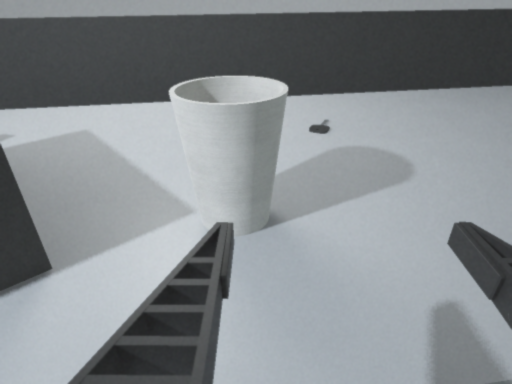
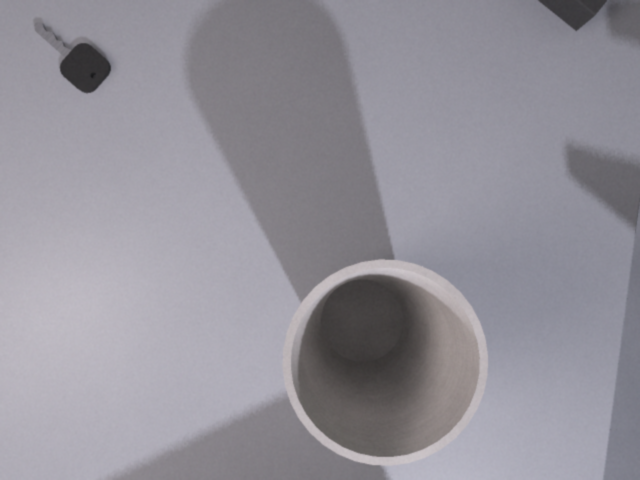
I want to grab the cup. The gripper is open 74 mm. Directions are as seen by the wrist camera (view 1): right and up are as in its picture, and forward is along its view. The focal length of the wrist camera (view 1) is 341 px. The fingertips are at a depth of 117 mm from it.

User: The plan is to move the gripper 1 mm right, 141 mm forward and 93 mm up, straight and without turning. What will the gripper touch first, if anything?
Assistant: The cup

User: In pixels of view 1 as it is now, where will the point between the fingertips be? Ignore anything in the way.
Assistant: [296, 87]

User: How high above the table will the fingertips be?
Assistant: 112 mm
